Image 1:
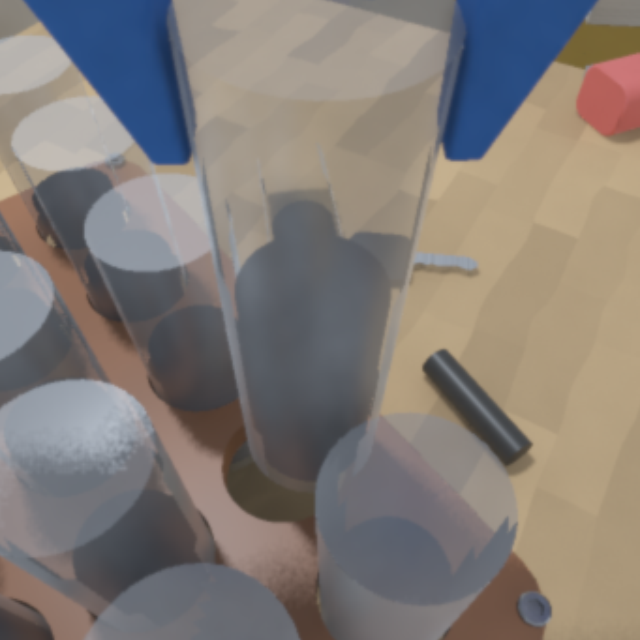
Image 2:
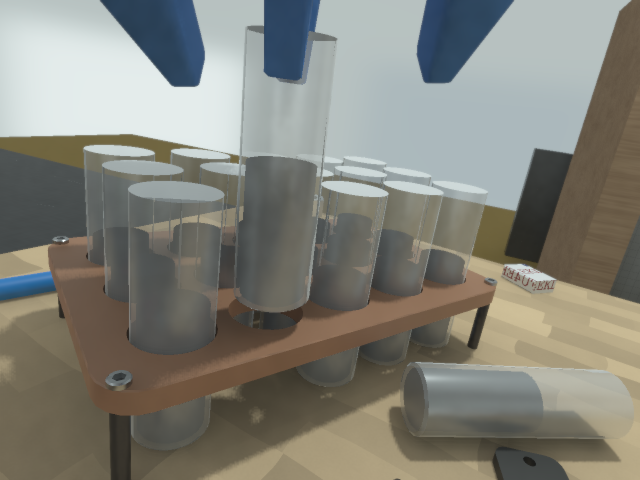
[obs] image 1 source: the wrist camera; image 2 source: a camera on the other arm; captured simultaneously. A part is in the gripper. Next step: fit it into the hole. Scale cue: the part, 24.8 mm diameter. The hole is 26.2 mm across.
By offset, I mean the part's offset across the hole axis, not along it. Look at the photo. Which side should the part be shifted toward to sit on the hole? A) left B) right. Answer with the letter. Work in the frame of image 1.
A
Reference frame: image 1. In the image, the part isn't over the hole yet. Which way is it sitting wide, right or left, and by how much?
Right, 6.0 mm
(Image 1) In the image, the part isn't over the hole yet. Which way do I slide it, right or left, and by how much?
Left, 6.0 mm
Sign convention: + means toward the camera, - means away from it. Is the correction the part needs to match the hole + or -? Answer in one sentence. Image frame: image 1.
The correction is +.
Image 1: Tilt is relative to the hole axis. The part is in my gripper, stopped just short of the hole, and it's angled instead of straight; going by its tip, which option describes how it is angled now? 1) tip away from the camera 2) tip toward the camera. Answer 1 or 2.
1
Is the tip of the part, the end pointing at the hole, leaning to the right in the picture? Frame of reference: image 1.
No
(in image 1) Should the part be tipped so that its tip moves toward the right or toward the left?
Its tip should move toward the right.
